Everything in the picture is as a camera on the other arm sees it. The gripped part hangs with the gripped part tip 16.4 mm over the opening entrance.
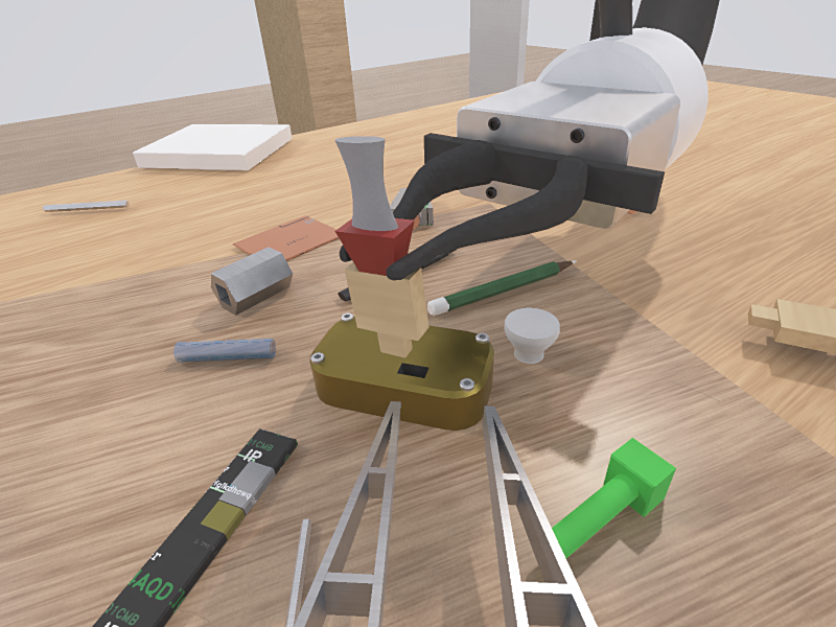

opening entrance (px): [413, 370]
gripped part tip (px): [396, 350]
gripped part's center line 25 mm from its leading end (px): [384, 282]
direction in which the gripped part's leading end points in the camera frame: [0.12, 0.83, 0.55]
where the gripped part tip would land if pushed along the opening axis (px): [400, 389]
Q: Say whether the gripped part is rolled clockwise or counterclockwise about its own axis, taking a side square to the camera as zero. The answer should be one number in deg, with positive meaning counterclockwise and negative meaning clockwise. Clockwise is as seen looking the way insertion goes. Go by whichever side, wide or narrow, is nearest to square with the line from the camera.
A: -35.5
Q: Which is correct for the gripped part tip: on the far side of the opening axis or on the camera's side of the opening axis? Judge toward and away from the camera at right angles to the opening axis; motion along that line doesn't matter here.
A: camera's side
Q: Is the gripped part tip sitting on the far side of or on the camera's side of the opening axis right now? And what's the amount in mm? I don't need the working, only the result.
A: 9.0 mm to the camera's side
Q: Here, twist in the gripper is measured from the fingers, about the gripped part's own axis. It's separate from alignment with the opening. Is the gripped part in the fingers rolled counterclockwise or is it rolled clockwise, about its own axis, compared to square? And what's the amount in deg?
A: 11.1° counterclockwise
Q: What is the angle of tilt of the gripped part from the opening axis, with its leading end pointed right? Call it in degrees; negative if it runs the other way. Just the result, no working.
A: +4.0
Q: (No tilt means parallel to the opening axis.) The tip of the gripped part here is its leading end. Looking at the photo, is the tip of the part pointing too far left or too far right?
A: It's pointing too far right.
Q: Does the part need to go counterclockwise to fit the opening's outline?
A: Yes
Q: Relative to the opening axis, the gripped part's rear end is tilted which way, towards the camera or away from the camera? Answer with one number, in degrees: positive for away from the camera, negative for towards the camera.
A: +1.4
